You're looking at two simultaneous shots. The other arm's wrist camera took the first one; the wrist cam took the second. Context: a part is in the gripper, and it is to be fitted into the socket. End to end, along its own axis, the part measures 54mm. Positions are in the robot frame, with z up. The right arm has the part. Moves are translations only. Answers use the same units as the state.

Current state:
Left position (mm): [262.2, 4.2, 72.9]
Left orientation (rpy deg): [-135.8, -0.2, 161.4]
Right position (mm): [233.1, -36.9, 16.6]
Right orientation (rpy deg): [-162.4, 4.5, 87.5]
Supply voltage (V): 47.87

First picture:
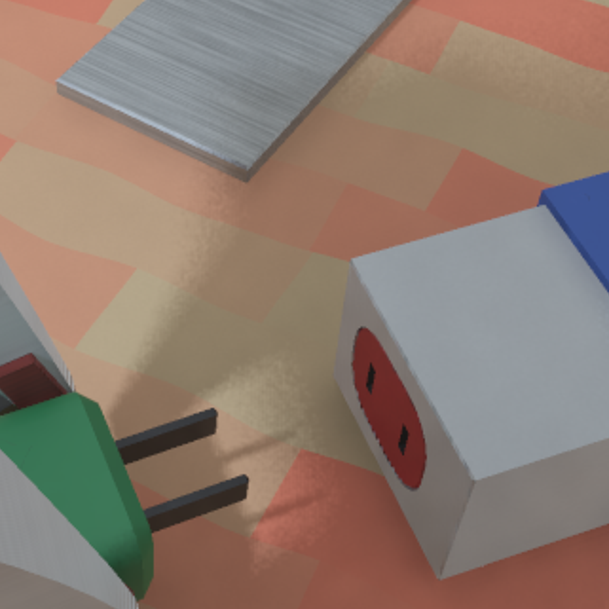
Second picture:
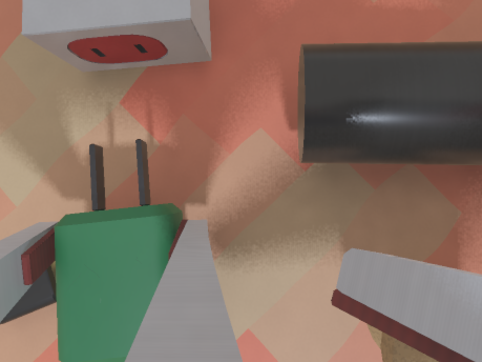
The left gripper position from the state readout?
[262.2, 4.2, 72.9]

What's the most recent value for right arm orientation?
[-162.4, 4.5, 87.5]
